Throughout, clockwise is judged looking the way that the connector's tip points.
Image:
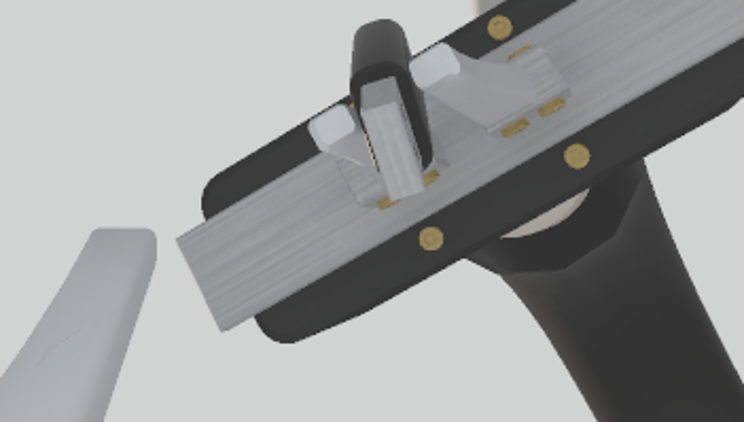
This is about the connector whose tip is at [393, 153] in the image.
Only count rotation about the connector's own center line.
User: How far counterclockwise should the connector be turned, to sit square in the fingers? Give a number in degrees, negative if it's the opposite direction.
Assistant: -14

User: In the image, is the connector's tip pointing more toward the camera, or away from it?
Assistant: toward

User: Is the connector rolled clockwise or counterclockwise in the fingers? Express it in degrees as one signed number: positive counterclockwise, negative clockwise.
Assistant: 14
